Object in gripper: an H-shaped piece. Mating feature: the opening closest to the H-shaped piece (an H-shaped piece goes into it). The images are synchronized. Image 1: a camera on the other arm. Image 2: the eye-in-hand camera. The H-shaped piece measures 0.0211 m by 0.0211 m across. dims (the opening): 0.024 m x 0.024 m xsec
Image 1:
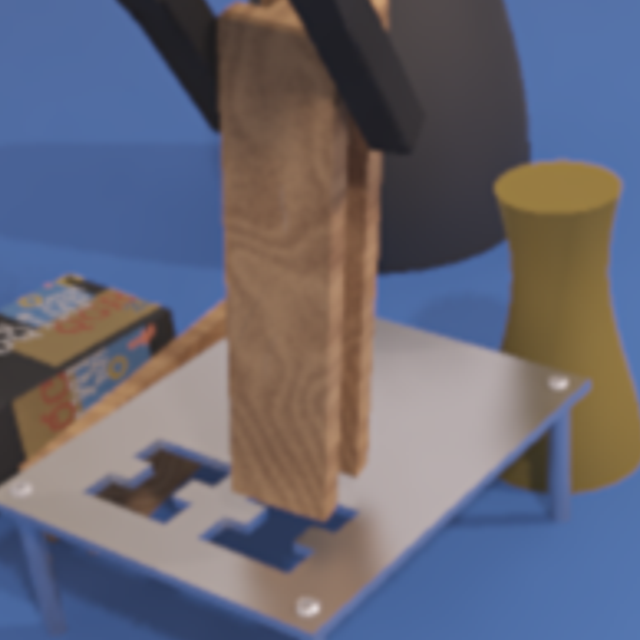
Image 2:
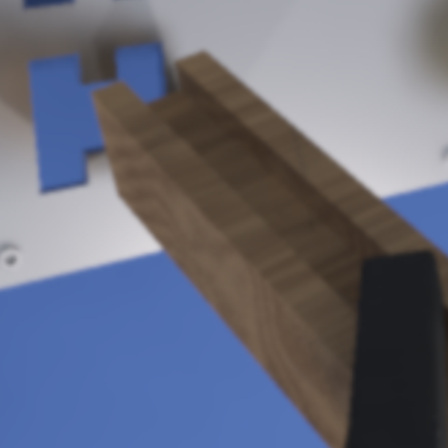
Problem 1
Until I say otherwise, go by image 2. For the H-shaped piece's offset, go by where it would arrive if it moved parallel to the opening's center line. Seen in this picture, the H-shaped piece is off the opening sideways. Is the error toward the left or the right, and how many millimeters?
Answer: Toward the right, 7.9 mm
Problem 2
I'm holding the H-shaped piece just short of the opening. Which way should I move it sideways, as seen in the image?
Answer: Left.
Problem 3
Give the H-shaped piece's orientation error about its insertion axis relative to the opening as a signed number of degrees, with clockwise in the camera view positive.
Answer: -12.2°
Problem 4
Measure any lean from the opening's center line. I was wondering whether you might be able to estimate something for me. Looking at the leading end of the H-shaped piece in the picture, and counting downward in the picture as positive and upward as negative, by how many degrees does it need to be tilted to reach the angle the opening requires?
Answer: +8.3°
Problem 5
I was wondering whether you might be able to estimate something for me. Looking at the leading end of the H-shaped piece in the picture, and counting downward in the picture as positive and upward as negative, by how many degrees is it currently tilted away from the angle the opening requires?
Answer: -8.3°
